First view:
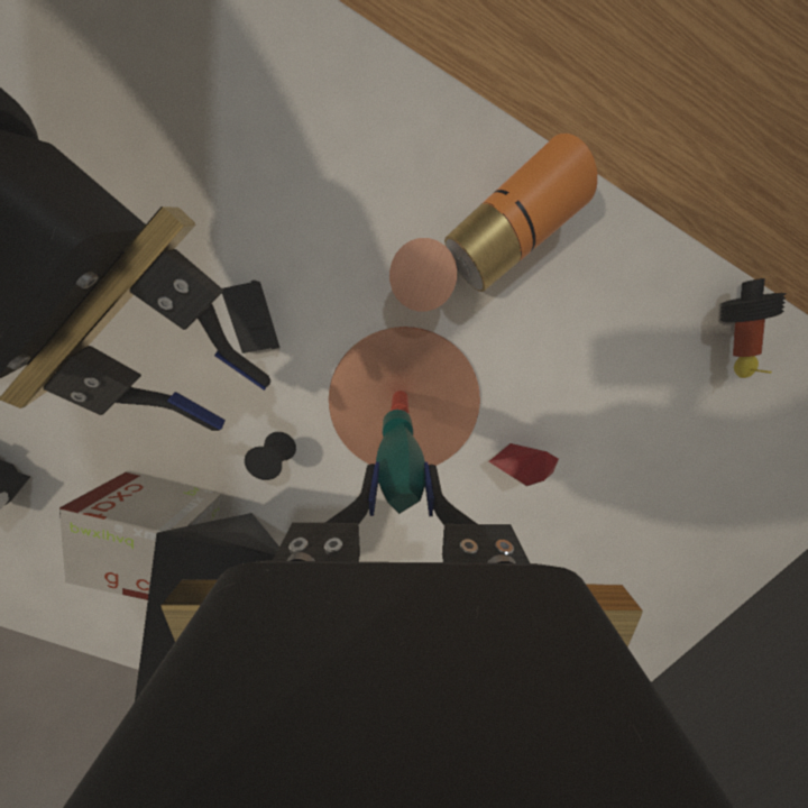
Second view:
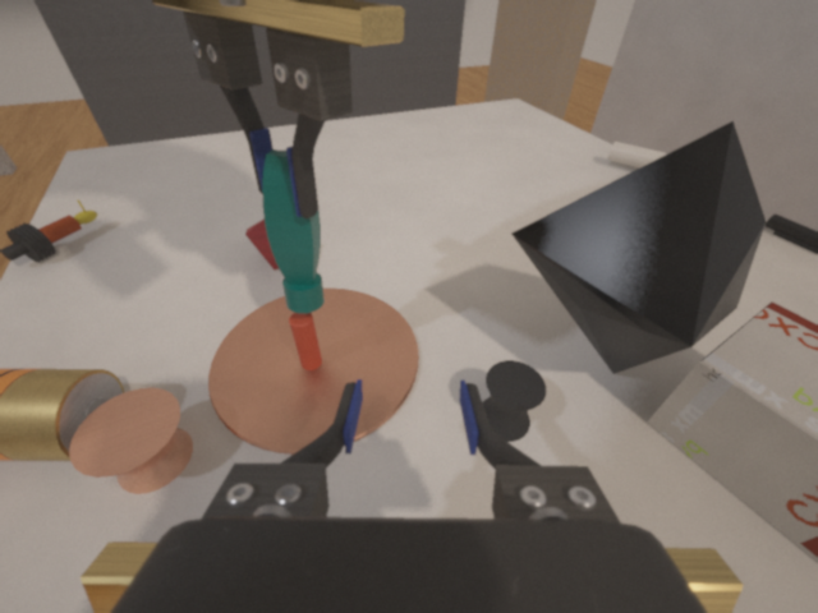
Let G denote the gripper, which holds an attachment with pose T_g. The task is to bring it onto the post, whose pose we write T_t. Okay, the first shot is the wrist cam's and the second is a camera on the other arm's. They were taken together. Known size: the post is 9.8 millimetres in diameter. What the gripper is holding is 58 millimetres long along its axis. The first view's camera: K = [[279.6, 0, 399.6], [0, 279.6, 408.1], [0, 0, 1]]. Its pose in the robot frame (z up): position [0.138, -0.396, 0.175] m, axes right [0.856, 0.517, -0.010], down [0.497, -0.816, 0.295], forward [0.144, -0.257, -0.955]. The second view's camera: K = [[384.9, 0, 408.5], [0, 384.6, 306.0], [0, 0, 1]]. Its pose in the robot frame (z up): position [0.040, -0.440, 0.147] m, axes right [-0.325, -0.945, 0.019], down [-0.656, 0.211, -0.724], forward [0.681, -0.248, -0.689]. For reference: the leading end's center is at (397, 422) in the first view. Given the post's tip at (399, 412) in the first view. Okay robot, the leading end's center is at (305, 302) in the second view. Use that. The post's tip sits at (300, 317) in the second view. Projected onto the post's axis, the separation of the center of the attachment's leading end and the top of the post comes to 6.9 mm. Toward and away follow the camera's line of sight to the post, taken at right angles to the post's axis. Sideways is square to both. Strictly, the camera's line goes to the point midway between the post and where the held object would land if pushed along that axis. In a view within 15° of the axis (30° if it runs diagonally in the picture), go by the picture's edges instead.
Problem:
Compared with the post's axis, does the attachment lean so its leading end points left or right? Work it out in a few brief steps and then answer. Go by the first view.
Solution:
Leading end at (397, 422)
50 mm back along its center line: (402, 485)
If it were straight, that would be at (394, 472)
The difference has a component of 8.9 px right
At about 2.9 px/mm, that's 8.9 / 2.9 = 3.1 mm
Its rear end leans asin(3.1 / 50) = 4° that way, so its leading end points left
=> left

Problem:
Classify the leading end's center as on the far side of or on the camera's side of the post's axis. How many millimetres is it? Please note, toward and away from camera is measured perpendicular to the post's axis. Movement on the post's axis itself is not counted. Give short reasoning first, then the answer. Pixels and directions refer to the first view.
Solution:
The first view: leading end at (397, 422), post at (399, 412)
The second view: leading end at (305, 302), post at (300, 317)
Let g be the gap along the axis, d the offset away from the first view's camera, and s the offset to the right in the first view
s ≈ -1.1 mm
In the first view it looks 5.1 mm out along the axis: 0.31 g + 0.95 d + 0.01 s = 5.1
In the second view it looks 5.3 mm out along the axis: 0.73 g + 0.31 d + 0.62 s = 5.3
Solving: g = 6.9 mm, d = 3.1 mm
=> far side, 3.1 mm

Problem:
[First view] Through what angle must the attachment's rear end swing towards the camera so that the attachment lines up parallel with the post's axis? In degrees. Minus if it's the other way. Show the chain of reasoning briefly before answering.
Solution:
If it were straight, the attachment would be seen about 20° from end-on
It's seen about 26° from end-on
Its rear end leans 26 - 20 = 6° away from the camera, so its leading end points towards the camera
=> 6
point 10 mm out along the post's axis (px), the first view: (399, 418)
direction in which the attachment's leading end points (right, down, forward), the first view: [-0.05, -0.39, 0.92]
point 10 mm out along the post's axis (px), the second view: (296, 299)
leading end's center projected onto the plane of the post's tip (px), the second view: (308, 314)
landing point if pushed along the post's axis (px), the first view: (397, 418)

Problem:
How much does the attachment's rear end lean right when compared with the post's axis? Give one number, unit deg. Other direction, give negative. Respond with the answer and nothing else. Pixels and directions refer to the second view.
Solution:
3

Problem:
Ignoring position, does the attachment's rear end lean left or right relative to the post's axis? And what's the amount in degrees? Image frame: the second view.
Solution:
right, 3°
